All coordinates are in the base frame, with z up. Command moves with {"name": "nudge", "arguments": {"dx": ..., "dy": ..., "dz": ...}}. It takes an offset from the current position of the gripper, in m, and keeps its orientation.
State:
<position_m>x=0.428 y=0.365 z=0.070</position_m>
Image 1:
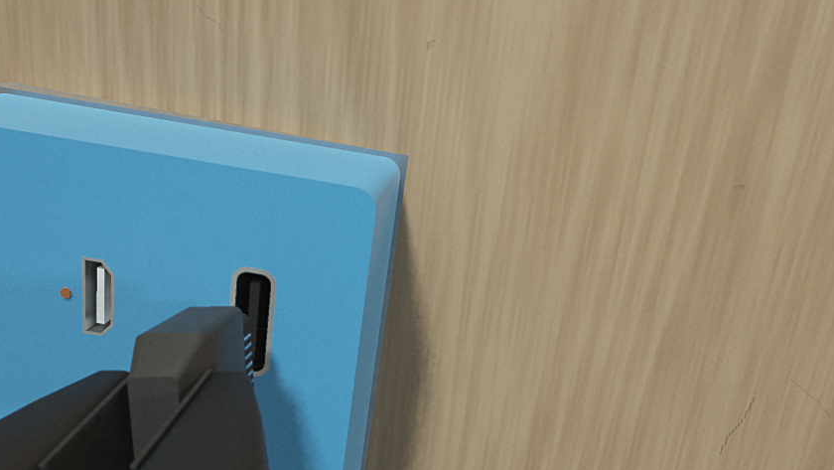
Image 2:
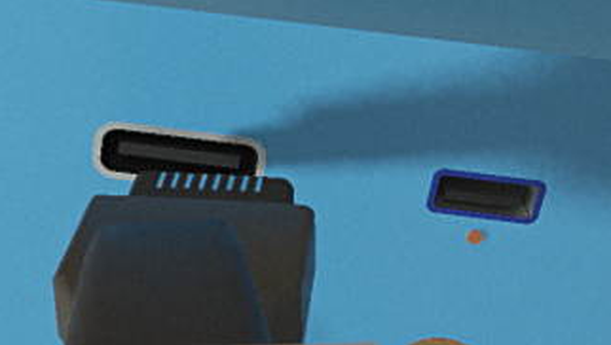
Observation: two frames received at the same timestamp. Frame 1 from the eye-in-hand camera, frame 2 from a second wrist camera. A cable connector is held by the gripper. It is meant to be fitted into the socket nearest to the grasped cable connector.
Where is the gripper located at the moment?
x=0.428 y=0.365 z=0.070

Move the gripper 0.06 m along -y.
{"name": "nudge", "arguments": {"dx": 0.000, "dy": -0.060, "dz": 0.000}}
